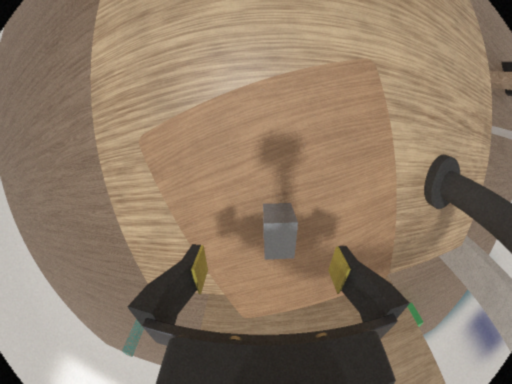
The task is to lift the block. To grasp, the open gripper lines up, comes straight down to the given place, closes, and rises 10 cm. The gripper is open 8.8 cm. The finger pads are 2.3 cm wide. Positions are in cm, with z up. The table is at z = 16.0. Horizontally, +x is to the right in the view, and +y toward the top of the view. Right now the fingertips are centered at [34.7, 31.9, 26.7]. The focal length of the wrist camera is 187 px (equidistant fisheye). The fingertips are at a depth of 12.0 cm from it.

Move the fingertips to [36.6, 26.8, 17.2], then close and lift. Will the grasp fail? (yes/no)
no

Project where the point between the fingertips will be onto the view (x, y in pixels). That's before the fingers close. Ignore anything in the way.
[279, 239]

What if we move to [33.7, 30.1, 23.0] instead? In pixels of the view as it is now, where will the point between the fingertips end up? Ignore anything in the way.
[256, 247]

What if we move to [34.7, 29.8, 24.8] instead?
[268, 264]
